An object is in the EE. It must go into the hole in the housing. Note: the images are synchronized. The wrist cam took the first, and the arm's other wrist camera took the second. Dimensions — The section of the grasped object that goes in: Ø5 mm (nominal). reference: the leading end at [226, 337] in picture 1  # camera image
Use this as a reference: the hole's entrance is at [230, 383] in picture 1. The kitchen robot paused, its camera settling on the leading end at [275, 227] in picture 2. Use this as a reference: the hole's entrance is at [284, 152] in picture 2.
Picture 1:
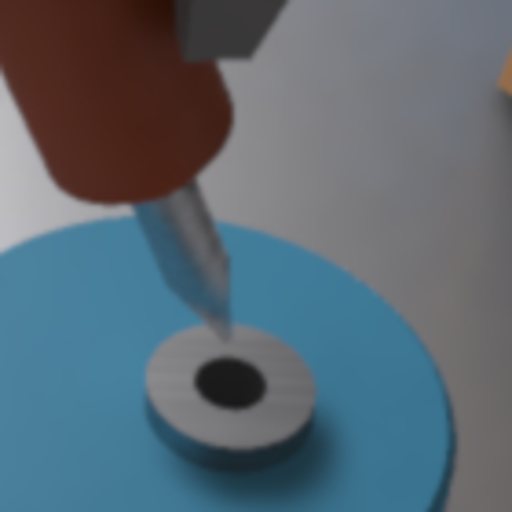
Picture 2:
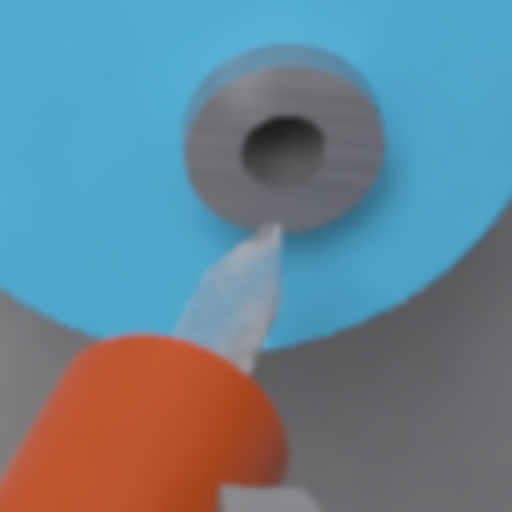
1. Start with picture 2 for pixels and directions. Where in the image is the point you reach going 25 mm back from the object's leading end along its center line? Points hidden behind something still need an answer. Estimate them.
[147, 477]
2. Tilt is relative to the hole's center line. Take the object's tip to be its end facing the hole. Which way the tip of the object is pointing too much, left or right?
It points too much to the right.
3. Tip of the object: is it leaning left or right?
Right.
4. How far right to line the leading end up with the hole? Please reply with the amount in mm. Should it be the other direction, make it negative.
+1
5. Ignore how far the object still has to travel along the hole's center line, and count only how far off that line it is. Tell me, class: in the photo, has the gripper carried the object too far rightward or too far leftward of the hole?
It has carried it too far leftward.
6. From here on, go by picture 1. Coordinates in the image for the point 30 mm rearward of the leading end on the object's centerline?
[96, 36]
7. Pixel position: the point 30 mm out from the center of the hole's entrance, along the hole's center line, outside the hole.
[262, 70]
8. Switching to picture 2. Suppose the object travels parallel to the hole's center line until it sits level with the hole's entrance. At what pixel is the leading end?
[266, 171]
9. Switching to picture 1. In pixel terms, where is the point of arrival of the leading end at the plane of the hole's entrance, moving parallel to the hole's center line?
[220, 398]
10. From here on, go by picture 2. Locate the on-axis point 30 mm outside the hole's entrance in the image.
[335, 460]
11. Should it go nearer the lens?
Yes
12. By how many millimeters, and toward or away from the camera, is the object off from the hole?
1 mm away from the camera.
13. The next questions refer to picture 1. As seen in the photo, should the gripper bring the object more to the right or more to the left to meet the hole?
It should bring it more to the right.
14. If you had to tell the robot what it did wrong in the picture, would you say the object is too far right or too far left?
I'd say it's too far left.
